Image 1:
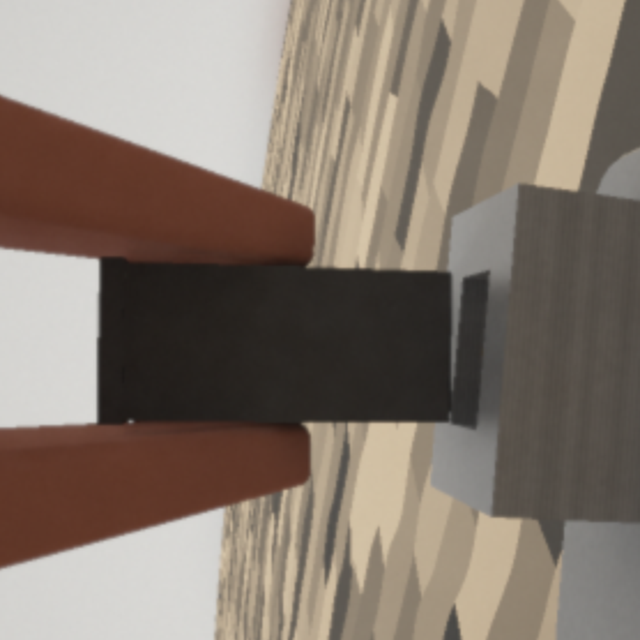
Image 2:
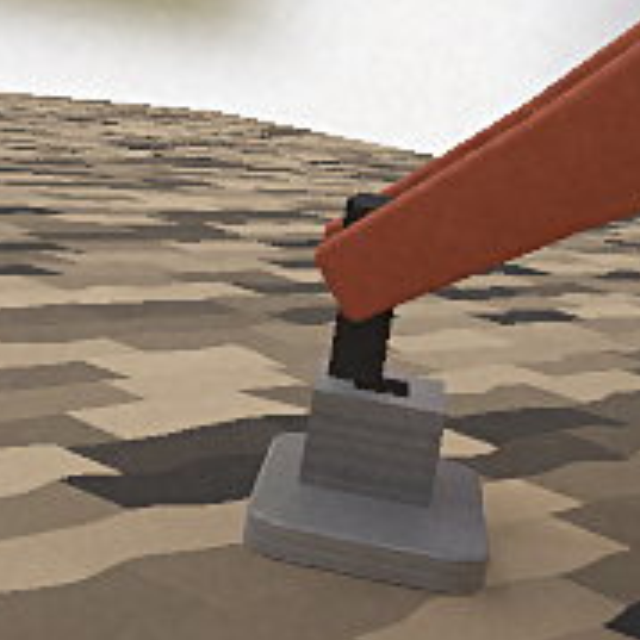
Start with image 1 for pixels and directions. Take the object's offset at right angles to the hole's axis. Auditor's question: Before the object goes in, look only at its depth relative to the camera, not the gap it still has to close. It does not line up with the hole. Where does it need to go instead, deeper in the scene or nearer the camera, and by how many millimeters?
Nearer the camera, 4 mm
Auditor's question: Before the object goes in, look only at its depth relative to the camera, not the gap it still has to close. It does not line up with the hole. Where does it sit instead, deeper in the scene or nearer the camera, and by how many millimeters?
Deeper in the scene, 4 mm
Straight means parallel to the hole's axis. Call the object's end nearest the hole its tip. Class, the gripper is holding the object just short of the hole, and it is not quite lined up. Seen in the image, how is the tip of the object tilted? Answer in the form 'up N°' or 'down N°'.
up 4°
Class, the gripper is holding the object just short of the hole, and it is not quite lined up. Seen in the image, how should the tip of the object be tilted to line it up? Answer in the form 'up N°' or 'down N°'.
down 4°
